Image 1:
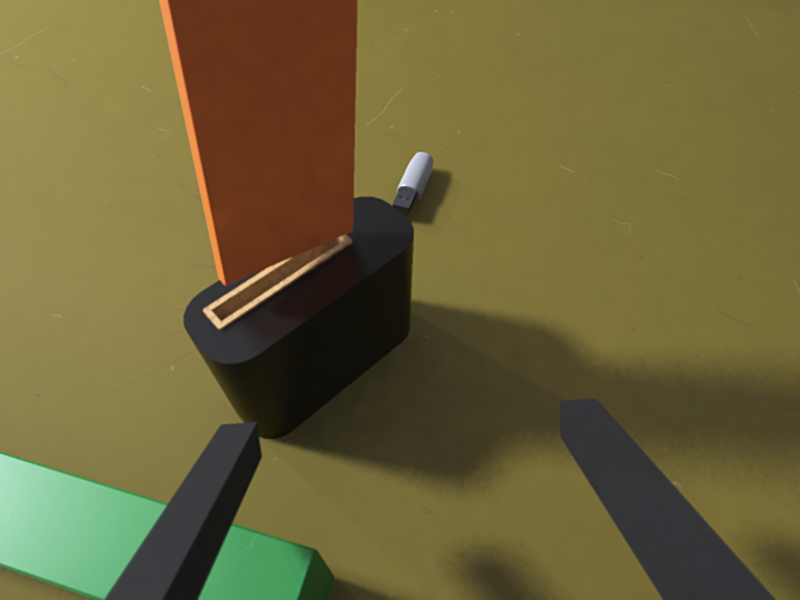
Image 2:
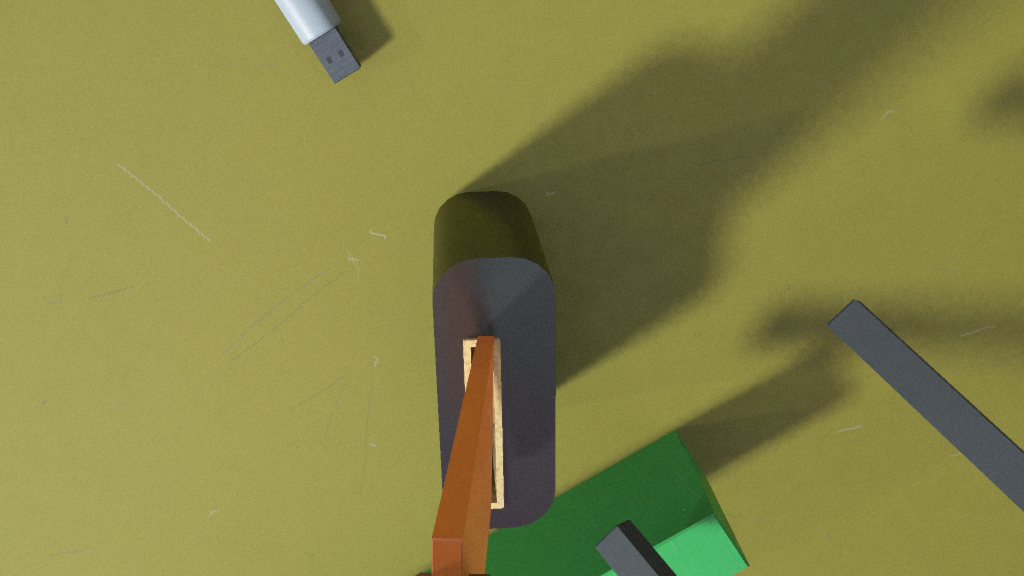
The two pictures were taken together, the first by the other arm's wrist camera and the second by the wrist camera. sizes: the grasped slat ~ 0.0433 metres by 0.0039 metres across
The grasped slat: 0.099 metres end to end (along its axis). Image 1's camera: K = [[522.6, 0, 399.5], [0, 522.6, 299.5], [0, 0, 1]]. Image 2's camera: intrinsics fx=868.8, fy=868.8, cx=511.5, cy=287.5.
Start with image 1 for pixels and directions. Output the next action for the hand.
Swing the grasped slat's tail end 7 deg left and 9 deg towards the camera, pivoting on its tip. Turn it 2 deg counterclockwise, as seen from its tail end. Move the grasped slat 4 mm left and 2 mm towards the camera. Then push it straight in.
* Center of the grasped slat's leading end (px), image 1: [290, 253]
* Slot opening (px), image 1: [281, 273]
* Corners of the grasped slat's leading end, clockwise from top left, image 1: [218, 279], [345, 225], [353, 231], [225, 286]
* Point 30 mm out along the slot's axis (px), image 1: [259, 199]
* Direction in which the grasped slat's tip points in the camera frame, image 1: [-0.08, 0.72, 0.69]
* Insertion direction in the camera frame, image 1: [-0.01, 0.58, 0.82]
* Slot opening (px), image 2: [484, 428]
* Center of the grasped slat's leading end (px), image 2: [484, 423]
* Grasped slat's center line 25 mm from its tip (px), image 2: [478, 464]
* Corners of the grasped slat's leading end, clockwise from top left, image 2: [477, 335], [494, 336], [491, 507], [475, 506]
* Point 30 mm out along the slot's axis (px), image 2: [491, 500]
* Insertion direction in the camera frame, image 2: [-0.08, -0.37, 0.92]
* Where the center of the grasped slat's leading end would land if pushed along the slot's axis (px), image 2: [483, 412]
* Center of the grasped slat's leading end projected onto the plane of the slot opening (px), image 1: [293, 265]
